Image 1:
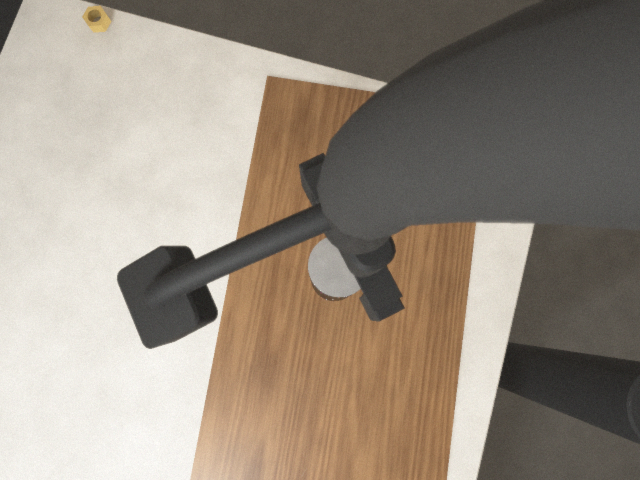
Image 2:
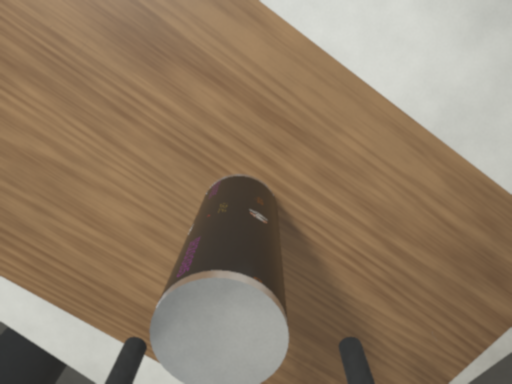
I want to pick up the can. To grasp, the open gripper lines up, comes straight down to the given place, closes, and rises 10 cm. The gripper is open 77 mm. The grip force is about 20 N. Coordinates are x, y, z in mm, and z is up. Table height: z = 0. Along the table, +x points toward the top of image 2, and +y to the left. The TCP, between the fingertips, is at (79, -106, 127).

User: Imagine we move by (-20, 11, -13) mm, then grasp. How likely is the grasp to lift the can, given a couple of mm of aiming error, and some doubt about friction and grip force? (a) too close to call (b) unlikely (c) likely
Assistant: b

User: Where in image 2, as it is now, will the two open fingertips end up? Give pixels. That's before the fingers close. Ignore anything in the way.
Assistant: (134, 360) and (304, 360)
